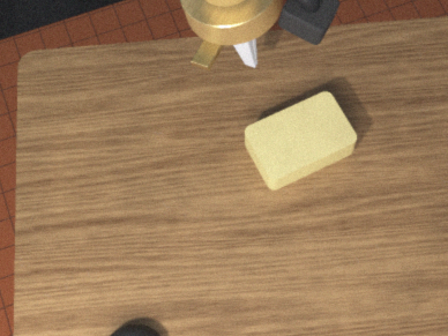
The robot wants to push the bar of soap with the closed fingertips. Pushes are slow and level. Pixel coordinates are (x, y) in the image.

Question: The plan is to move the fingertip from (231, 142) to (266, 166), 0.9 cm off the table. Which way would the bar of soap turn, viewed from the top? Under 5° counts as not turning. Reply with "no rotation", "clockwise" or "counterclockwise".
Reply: counterclockwise
